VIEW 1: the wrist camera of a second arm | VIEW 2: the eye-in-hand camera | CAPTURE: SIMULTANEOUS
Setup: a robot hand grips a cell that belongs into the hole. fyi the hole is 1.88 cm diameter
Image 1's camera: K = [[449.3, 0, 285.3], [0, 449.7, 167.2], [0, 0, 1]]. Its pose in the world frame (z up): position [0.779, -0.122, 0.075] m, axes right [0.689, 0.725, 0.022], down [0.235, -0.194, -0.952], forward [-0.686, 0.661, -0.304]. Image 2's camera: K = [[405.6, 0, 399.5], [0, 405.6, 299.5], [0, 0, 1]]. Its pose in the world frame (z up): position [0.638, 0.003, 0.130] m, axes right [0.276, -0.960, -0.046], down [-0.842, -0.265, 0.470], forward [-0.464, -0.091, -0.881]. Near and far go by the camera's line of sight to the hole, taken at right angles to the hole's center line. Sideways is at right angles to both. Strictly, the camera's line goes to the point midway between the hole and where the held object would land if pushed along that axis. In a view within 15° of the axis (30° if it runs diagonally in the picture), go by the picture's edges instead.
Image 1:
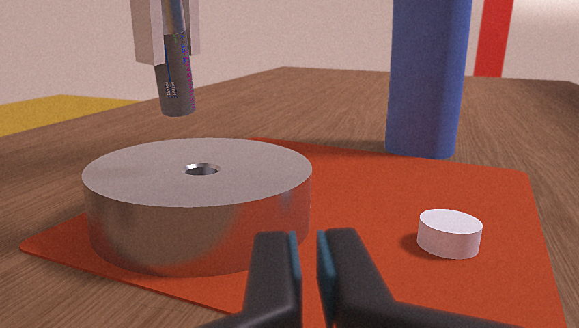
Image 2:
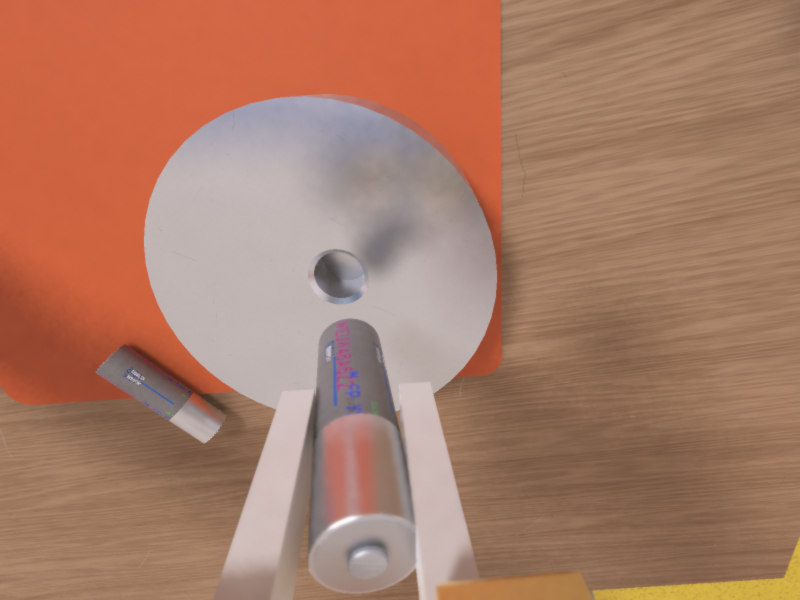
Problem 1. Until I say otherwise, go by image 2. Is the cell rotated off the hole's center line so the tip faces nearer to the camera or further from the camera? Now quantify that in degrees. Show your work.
Tip at (349, 345)
50 mm back along its center line: (361, 479)
If it were straight, that would be at (308, 494)
The difference has a component of 23.4 px nearer to the camera
At about 3.53 px/mm, that's 23.4 / 3.53 = 6.6 mm
Its rear end leans asin(6.6 / 50) = 8° that way, so its tip points further from the camera
So: further, 8°
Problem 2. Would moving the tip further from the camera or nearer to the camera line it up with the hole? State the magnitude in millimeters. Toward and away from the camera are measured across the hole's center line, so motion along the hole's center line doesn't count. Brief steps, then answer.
Image 2: tip at (349, 345), hole at (338, 277)
Image 1: tip at (179, 110), hole at (201, 169)
Let g be the gap along the axis, d the offset away from image 2's camera, and s the offset to the right in image 2
s ≈ 10.8 mm
In image 2 it looks 17.2 mm out along the axis: 0.46 g + 0.89 d - 0.07 s = 17.2
In image 1 it looks 31.8 mm out along the axis: 0.95 g + 0.27 d - 0.15 s = 31.8
Solving: g = 34.5 mm, d = 2.3 mm
So: nearer, 2.3 mm
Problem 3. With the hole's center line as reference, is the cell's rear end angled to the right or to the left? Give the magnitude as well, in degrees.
right, 9°
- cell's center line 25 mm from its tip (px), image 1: (172, 65)
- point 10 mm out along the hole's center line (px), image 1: (200, 152)
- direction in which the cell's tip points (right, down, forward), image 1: [0.02, 0.87, 0.49]
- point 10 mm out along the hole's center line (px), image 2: (333, 290)
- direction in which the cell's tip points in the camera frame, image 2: [-0.15, -0.40, 0.90]
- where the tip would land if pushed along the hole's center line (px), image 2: (363, 293)
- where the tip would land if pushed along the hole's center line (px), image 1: (182, 171)
